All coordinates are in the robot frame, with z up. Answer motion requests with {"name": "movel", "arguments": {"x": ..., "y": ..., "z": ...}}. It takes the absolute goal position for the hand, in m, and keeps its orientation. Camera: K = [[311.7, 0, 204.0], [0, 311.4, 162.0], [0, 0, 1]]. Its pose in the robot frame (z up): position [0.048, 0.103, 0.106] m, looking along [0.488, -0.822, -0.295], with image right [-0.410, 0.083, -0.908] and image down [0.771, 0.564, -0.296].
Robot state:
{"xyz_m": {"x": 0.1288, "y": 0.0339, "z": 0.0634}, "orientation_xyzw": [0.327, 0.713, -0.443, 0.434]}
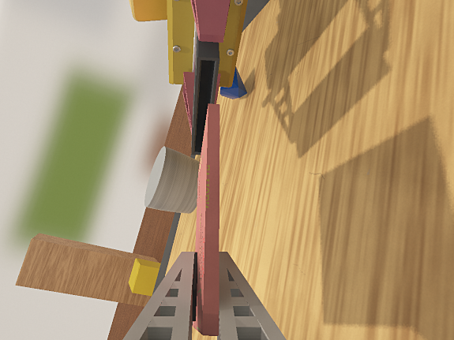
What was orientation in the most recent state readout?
[0.327, 0.713, -0.443, 0.434]

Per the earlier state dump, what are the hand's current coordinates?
{"x": 0.1288, "y": 0.0339, "z": 0.0634}

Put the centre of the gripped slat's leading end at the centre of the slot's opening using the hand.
{"name": "movel", "arguments": {"x": 0.1279, "y": 0.0067, "z": 0.0630}}
